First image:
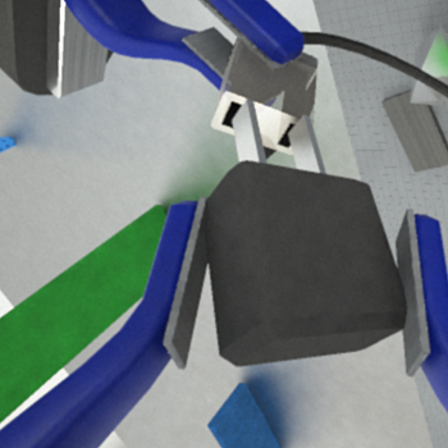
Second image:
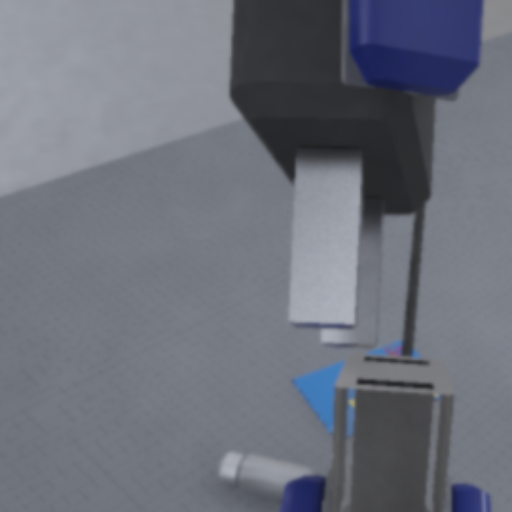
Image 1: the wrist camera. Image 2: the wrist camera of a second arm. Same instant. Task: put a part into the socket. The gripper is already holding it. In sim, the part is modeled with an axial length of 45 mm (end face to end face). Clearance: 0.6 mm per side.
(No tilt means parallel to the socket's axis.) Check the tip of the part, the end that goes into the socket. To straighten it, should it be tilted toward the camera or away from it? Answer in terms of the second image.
Away from it
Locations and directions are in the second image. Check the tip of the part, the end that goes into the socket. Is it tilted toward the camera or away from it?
Toward the camera
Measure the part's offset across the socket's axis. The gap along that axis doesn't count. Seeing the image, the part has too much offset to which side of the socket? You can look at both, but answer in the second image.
The left
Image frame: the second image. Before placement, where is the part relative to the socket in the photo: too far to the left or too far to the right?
It's too far to the left.
